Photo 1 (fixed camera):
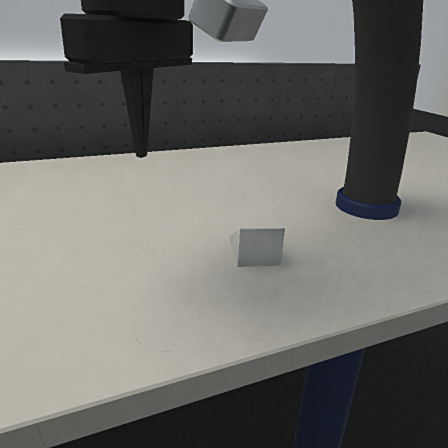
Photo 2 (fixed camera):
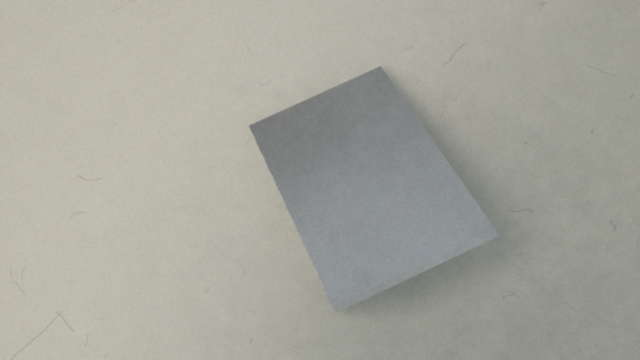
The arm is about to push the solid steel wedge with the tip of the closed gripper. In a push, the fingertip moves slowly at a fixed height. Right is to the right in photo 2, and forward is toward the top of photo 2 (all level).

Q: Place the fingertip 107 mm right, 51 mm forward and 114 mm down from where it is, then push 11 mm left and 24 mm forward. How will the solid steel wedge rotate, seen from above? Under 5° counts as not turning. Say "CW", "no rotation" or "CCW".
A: no rotation
